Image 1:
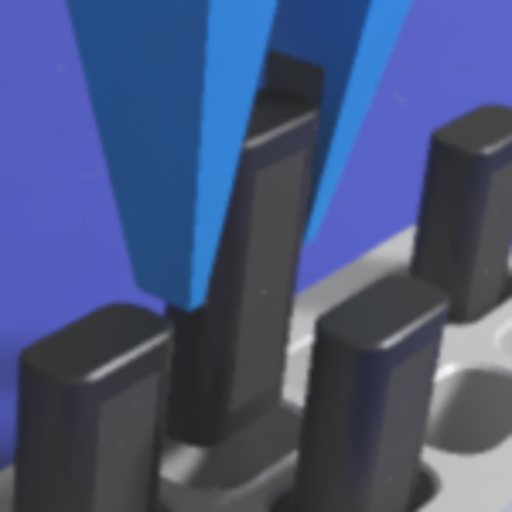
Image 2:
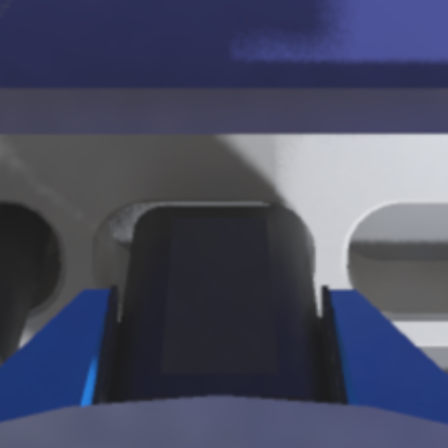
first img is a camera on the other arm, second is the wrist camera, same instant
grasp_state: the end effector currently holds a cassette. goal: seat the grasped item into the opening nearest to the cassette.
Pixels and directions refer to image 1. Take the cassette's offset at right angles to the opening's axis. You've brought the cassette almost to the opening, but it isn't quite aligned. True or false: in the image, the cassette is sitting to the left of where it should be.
True
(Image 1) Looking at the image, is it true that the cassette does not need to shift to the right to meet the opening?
No
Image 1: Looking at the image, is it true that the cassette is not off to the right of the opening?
Yes
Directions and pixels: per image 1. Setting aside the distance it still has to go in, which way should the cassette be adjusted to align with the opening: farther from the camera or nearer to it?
Nearer
